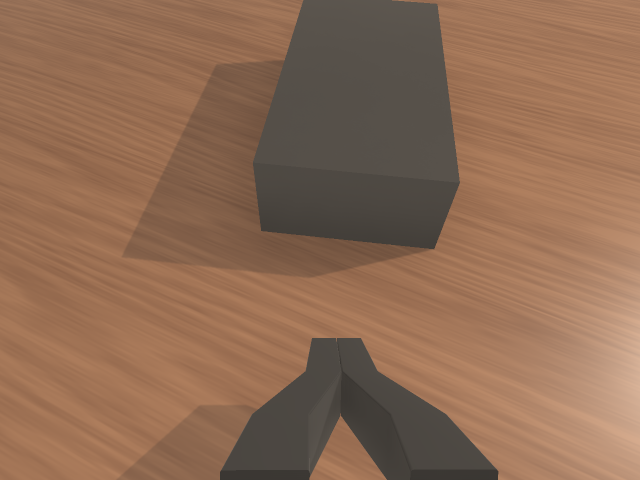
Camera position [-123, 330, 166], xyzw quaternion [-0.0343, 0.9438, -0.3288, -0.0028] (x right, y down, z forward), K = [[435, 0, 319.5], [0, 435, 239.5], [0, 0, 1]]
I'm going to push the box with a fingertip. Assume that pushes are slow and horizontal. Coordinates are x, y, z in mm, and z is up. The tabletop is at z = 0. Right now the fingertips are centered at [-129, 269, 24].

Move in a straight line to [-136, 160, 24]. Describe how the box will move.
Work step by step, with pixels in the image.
The push goes from [336, 357] to [359, 150].
In the image, it goes mostly up.
The center of mass is at [360, 103].
The push's line passes through the center of mass.
Pushing up, through the center of mass, slides it with almost no turn.
Answer: It slides along with almost no turn.
